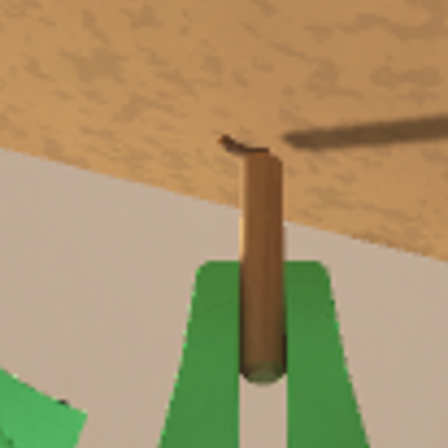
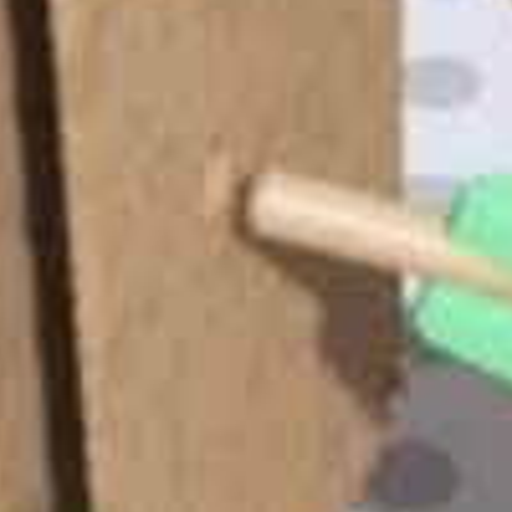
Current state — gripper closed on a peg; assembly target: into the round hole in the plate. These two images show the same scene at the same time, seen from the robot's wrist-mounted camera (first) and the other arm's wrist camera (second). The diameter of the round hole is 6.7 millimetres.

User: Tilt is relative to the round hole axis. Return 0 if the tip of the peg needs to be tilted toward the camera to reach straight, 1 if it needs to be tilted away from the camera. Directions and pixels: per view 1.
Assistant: 0

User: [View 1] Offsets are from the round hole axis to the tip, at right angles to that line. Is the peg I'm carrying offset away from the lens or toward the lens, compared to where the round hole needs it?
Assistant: It's offset toward the lens.

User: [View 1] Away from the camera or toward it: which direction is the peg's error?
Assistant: Toward the camera.
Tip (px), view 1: [261, 160]
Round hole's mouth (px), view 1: [245, 148]
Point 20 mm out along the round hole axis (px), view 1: [200, 289]
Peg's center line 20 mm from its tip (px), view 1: [262, 298]
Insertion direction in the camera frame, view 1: [0.27, -0.87, 0.40]
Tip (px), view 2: [248, 196]
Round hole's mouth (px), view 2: [211, 183]
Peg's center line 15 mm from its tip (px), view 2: [431, 245]
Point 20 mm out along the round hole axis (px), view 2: [459, 233]
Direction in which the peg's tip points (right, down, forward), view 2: [-0.97, -0.26, -0.01]
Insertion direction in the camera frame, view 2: [-0.93, -0.18, 0.33]
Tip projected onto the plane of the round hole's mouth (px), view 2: [223, 191]
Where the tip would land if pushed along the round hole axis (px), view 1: [265, 145]

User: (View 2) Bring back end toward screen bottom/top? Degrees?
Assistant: Toward screen top, 4°

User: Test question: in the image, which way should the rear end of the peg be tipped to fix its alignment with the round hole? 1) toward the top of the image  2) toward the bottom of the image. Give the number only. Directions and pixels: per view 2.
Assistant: 1
